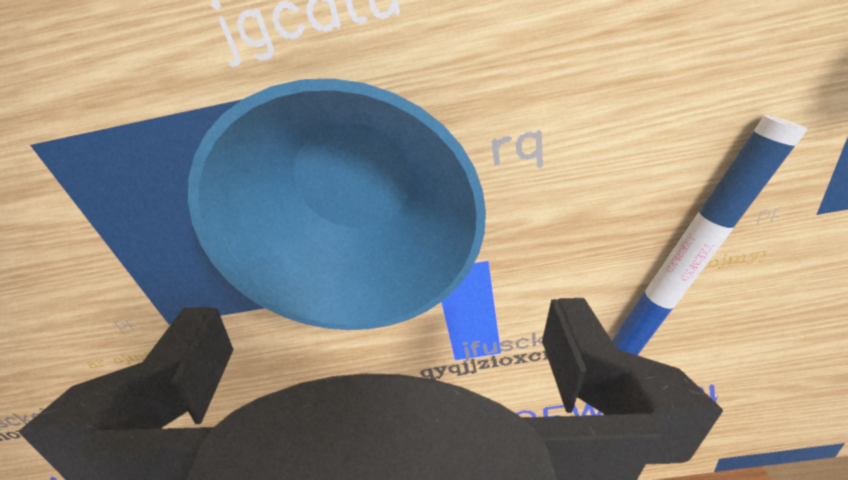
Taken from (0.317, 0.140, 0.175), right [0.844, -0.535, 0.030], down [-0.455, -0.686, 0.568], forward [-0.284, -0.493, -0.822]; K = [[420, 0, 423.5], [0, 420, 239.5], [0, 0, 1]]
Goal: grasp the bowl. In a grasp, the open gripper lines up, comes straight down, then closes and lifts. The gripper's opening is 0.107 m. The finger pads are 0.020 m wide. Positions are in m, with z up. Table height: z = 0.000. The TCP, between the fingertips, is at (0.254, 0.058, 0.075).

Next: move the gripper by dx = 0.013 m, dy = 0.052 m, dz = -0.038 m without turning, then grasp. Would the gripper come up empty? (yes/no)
no
